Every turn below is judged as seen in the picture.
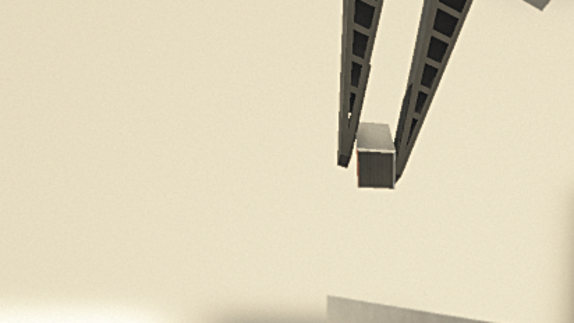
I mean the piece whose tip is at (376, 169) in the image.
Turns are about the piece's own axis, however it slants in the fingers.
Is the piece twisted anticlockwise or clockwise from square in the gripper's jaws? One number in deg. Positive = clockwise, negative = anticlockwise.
-17
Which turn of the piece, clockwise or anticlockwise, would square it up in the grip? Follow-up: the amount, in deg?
Clockwise, 17 degrees
